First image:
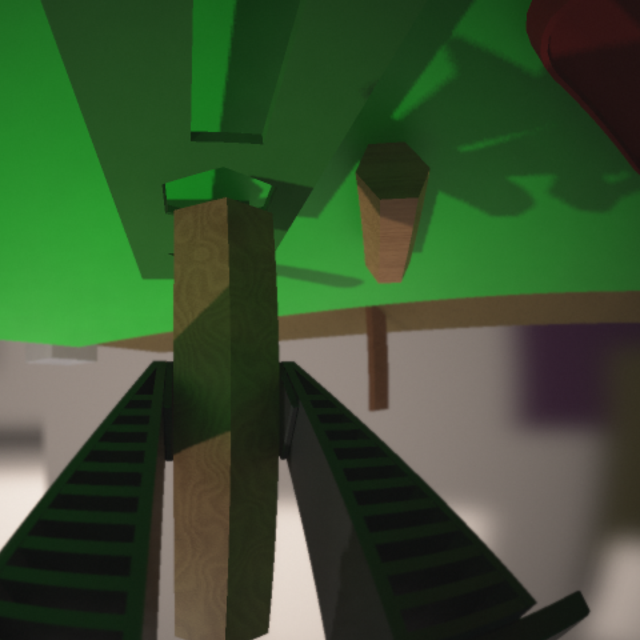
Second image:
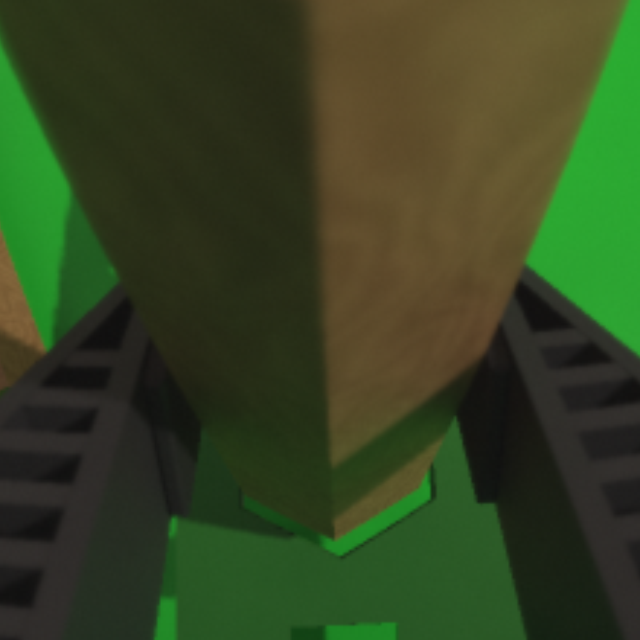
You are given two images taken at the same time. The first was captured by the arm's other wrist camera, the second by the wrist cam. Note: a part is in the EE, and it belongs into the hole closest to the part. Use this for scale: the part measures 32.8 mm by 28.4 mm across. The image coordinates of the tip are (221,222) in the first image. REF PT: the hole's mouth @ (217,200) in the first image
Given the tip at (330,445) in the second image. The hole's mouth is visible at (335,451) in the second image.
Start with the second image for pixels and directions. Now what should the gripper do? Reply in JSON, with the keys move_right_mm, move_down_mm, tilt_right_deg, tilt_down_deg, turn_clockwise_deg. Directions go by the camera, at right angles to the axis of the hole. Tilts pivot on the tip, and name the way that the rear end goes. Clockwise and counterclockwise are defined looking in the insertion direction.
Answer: {"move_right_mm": 0.8, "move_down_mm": -0.9, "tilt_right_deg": 0, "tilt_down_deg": 0, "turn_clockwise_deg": 0}
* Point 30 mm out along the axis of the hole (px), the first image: (220,289)
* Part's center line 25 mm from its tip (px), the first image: (223,300)
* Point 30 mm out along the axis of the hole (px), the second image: (334,406)
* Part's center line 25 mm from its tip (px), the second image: (328,406)
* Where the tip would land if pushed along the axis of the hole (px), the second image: (330,456)
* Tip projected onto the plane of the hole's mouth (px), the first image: (220,199)
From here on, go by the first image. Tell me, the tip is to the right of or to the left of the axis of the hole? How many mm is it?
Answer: Right, 0.9 mm
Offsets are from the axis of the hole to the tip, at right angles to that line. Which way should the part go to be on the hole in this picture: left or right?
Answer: left
